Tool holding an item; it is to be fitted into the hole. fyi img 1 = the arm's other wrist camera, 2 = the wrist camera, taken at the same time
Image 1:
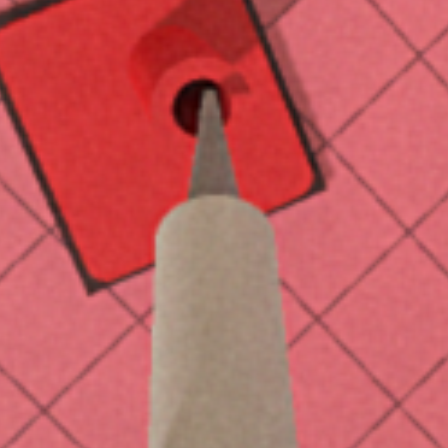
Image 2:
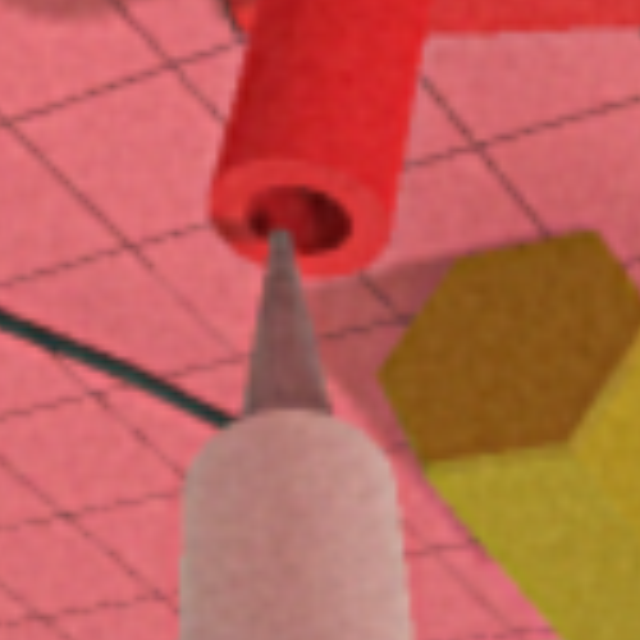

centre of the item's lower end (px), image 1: (209, 94)
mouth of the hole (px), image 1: (201, 108)
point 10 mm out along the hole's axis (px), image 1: (211, 120)
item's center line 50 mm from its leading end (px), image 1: (217, 305)
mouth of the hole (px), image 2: (298, 220)
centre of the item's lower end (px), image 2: (280, 237)
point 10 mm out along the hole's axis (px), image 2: (279, 306)
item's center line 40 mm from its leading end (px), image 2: (290, 514)
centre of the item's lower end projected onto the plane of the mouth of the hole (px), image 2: (281, 232)
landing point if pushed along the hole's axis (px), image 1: (209, 93)
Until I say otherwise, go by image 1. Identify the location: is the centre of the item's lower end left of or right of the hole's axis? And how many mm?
right, 1.2 mm
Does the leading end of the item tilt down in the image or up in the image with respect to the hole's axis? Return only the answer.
up
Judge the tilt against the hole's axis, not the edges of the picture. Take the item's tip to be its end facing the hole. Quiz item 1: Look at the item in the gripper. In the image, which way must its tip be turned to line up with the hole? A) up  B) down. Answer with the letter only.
B
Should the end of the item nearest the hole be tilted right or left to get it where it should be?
left
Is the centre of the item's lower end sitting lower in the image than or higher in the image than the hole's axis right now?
higher
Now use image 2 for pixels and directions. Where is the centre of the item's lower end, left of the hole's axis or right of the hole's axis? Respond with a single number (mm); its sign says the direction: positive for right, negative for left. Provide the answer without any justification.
-1.3
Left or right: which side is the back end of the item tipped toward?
Right
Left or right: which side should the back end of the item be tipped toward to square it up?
Left
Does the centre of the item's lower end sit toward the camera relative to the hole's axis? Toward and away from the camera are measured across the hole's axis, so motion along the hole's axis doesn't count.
no
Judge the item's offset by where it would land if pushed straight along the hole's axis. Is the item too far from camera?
Yes
